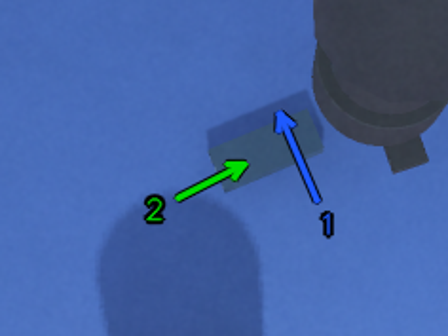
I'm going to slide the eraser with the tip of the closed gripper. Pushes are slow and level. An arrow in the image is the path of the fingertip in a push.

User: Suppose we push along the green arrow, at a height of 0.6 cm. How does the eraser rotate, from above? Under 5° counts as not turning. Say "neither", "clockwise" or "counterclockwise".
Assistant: neither
